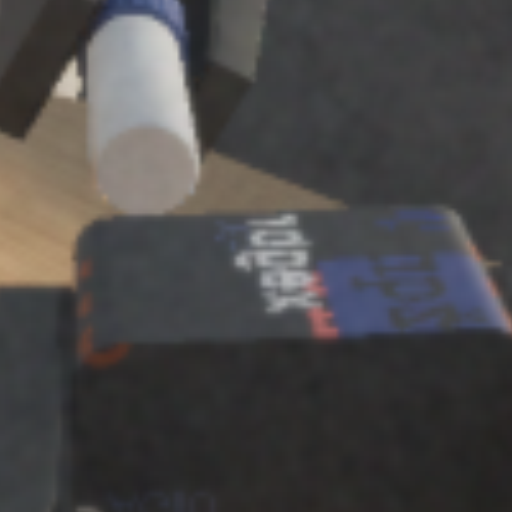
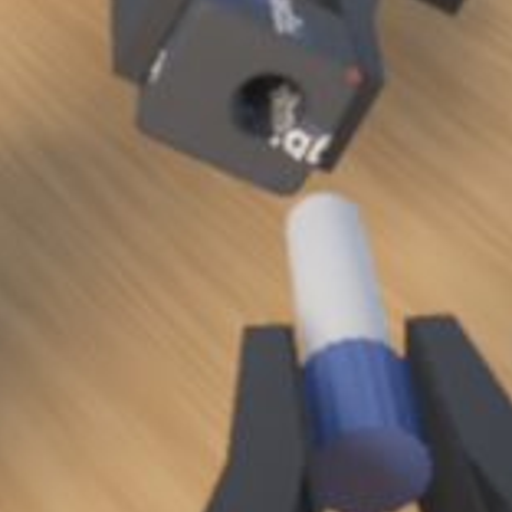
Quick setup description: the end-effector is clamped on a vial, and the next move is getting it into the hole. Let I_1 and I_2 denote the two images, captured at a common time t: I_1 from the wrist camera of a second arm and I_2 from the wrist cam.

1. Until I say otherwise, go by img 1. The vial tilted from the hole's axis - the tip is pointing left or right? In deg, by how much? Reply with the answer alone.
0 deg

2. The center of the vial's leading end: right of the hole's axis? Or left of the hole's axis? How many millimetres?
left, 4 mm

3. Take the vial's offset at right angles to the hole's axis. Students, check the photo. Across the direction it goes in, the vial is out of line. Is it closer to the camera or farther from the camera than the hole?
Closer

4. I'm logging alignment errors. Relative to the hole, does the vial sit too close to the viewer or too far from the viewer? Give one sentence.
It sits too close to the viewer.
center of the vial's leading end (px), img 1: (145, 171)
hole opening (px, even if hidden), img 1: (225, 353)
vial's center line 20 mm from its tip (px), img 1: (137, 97)
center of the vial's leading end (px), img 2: (323, 223)
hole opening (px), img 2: (269, 109)
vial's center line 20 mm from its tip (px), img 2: (340, 314)
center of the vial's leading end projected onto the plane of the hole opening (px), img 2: (303, 110)
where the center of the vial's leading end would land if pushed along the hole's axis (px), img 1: (162, 329)

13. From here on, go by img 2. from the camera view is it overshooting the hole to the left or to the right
to the right

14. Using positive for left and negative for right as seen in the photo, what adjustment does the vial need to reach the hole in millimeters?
+4 mm
